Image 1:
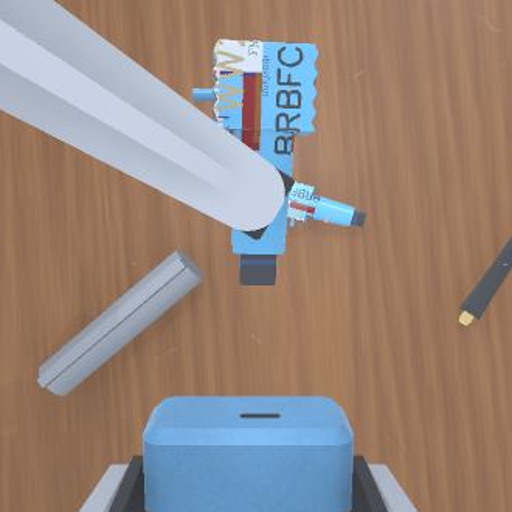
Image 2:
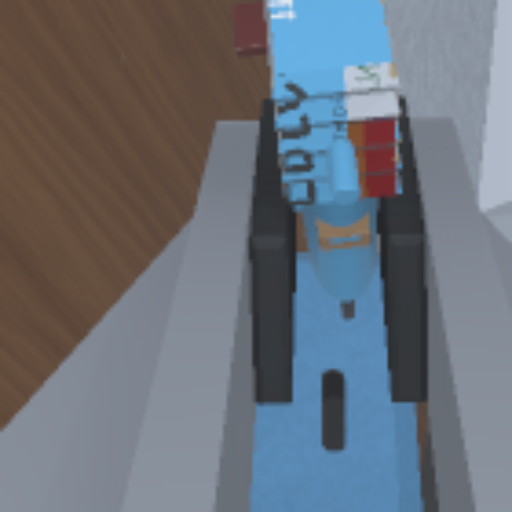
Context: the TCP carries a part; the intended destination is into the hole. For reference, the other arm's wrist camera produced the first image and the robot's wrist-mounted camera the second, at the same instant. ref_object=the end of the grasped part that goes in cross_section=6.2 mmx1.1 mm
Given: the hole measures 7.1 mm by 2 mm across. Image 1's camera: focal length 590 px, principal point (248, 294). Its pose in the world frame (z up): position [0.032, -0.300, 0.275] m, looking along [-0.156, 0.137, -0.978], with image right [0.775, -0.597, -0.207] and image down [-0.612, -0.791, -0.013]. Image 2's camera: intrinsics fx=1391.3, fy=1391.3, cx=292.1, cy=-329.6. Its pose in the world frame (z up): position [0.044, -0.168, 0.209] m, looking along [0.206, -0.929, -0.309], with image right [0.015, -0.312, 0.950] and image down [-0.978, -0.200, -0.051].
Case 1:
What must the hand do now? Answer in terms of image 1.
Roll the part 5° clockwise, as seen from its rear end. Move the part 1 mm to the right and 1 mm further from the camera. Then slide it straight in.
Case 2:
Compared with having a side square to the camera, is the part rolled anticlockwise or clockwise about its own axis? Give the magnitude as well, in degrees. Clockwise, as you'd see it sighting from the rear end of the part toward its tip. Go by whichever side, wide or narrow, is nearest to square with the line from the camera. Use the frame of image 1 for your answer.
anticlockwise, 6°
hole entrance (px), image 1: (260, 415)
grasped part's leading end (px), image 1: (257, 284)
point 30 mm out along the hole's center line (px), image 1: (260, 252)
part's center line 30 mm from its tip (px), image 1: (262, 104)
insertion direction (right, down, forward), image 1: [0.00, 0.98, 0.19]
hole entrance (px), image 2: (333, 409)
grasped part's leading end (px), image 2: (344, 284)
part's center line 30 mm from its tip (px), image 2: (328, 56)
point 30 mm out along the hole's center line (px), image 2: (327, 243)
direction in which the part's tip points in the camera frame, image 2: [0.06, 0.79, 0.61]
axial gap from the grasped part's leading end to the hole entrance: 25 mm
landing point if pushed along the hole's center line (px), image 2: (347, 416)
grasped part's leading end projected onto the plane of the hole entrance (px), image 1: (257, 418)
